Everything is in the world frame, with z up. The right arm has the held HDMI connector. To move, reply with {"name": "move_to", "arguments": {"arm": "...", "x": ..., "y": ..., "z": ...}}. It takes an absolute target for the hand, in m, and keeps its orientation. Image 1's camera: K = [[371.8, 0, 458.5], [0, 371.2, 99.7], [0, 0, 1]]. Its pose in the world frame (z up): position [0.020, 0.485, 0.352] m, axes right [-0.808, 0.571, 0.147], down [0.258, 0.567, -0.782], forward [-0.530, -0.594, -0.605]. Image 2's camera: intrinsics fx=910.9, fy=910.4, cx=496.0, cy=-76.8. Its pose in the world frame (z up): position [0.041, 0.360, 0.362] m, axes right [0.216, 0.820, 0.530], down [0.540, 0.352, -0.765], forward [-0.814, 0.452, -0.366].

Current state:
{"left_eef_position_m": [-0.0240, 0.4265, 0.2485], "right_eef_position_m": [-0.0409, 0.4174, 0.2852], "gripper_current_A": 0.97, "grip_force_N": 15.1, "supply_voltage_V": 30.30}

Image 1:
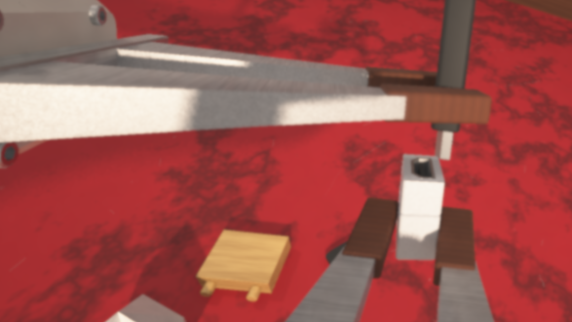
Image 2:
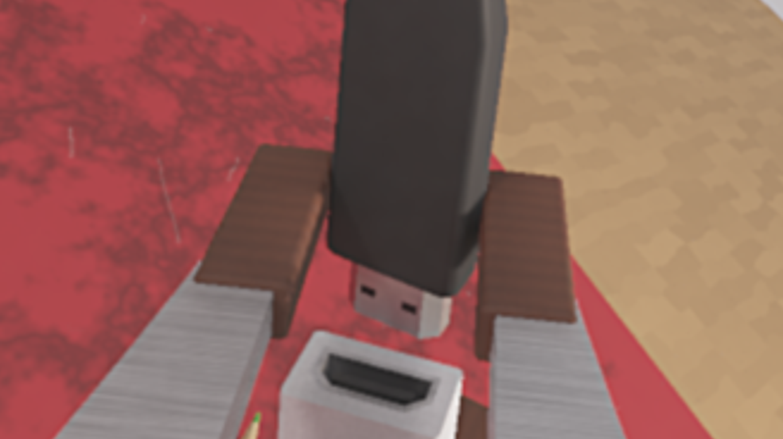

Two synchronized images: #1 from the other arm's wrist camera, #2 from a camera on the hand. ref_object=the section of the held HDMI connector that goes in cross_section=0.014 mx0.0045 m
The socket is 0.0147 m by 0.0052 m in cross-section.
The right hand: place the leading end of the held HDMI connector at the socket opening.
{"name": "move_to", "arguments": {"arm": "right", "x": -0.0345, "y": 0.4163, "z": 0.2802}}
